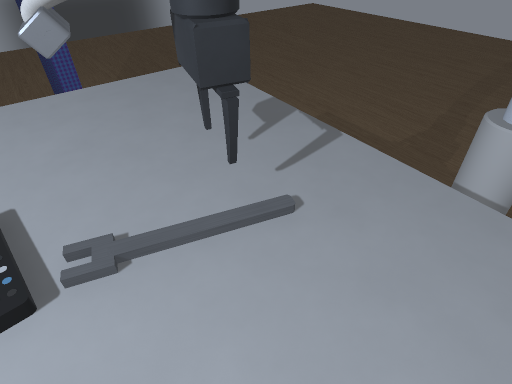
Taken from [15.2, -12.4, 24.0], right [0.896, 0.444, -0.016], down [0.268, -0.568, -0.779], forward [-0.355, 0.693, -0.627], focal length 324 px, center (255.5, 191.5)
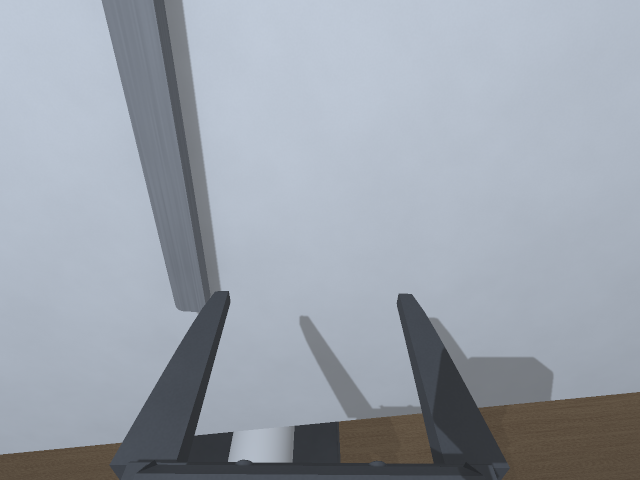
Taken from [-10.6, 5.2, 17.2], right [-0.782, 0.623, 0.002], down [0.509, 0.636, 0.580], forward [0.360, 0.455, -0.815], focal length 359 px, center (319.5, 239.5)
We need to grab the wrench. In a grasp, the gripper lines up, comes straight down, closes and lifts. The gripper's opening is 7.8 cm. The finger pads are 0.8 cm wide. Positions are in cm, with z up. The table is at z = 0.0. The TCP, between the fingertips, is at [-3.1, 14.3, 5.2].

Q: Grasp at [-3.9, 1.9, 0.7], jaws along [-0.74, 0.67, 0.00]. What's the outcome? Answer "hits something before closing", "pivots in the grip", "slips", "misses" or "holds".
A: holds
